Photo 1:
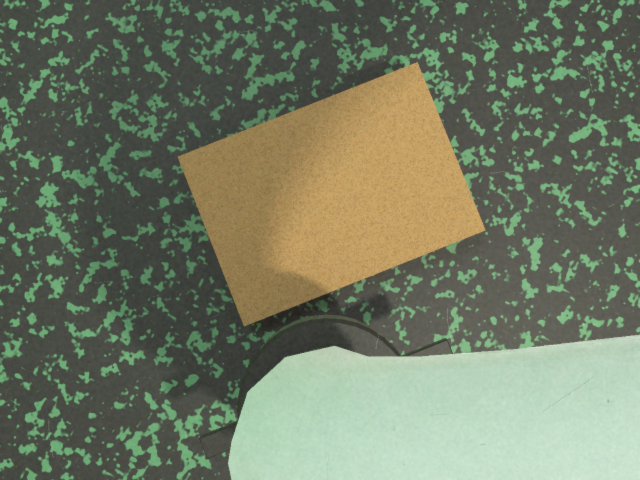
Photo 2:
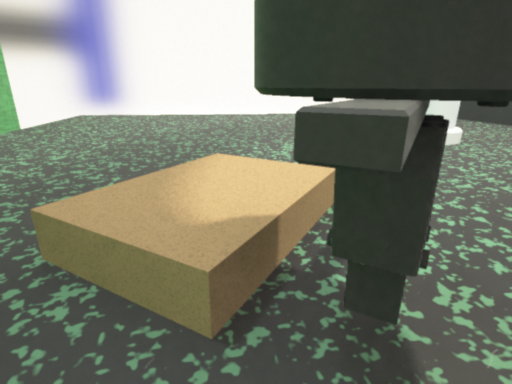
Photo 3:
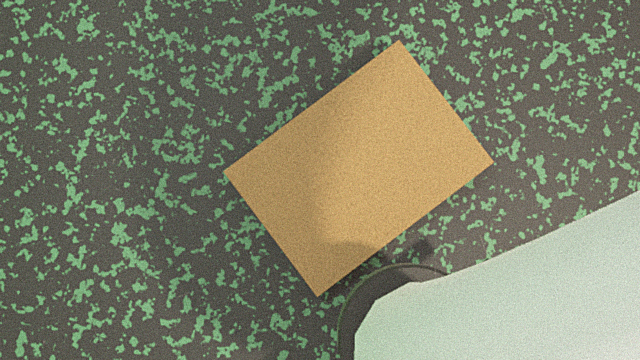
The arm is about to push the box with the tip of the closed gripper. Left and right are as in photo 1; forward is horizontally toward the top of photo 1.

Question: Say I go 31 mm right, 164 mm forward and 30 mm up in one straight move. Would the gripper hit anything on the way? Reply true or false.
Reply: true
